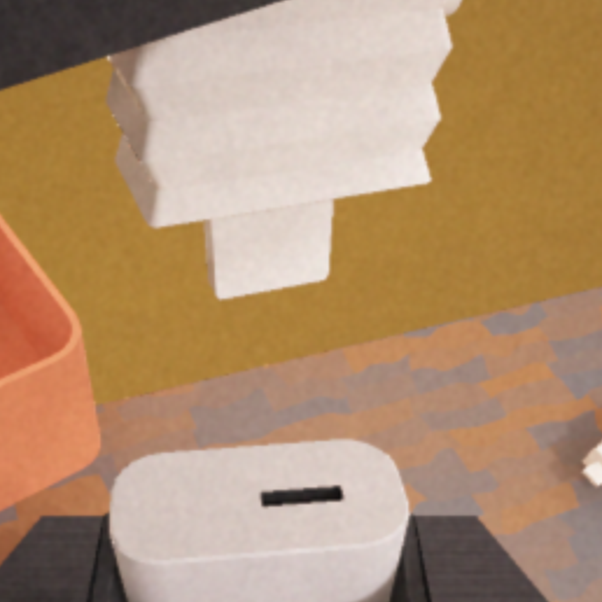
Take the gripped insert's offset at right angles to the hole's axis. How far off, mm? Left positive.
3.3 mm
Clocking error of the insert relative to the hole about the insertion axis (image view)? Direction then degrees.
CCW 13 deg
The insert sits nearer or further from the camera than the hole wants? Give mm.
Nearer, 4.3 mm.
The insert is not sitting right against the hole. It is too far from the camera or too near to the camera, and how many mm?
Too near to the camera, by 4.3 mm.
